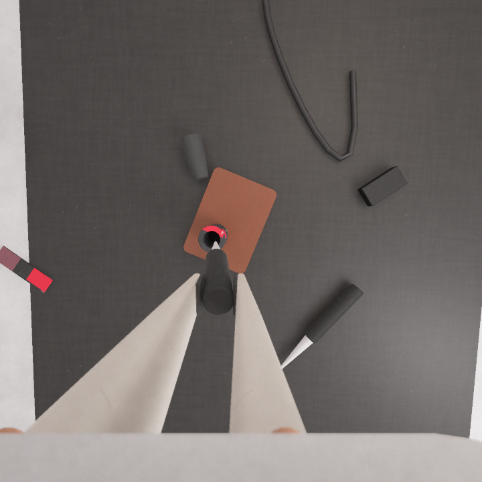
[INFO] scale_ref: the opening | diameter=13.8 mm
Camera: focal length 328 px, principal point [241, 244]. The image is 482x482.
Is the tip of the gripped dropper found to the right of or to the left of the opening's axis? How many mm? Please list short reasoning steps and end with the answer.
Tip at [215, 242], opening at [211, 239]
Gap along the axis ≈ 3.3 mm
Pushed straight in, it lands at [215, 242]
Its miss has a component of 4.1 px to the right
Scale that way ≈ 1.25 px/mm
Offset = 4.1 / 1.25 = 3.3 mm
Answer: right, 3.3 mm
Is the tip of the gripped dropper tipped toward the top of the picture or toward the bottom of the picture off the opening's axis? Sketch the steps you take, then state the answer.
Tip at [215, 242]
50 mm back along its center line: [216, 261]
If it were straight, that would be at [209, 249]
The difference has a component of 11.9 px toward the bottom of the picture
At about 1.55 px/mm, that's 11.9 / 1.55 = 7.7 mm
Its back end leans asin(7.7 / 50) = 9° that way, so its tip points toward the top of the picture
Answer: up
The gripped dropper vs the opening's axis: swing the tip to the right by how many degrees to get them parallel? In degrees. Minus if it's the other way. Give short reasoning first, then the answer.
Tip at [215, 242]
50 mm back along its center line: [216, 261]
If it were straight, that would be at [209, 249]
The difference has a component of 6.7 px to the right
At about 1.56 px/mm, that's 6.7 / 1.56 = 4.3 mm
Its back end leans asin(4.3 / 50) = 5° that way, so its tip points to the left
Answer: +5
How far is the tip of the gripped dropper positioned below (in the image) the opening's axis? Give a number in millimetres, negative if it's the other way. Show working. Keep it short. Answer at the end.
Tip at [215, 242], opening at [211, 239]
Gap along the axis ≈ 3.3 mm
Pushed straight in, it lands at [215, 242]
Its miss has a component of 2.8 px toward the bottom of the picture
Scale that way ≈ 1.25 px/mm
Offset = 2.8 / 1.25 = 2.2 mm
Answer: +2.2
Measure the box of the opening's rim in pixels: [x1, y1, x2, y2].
[203, 230, 220, 248]
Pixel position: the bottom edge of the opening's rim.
[211, 248]
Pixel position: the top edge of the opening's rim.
[211, 230]
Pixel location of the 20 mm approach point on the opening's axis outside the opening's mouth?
[209, 241]
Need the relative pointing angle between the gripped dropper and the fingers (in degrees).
7 degrees
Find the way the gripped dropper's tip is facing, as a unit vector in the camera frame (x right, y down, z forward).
[-0.09, -0.24, 0.97]
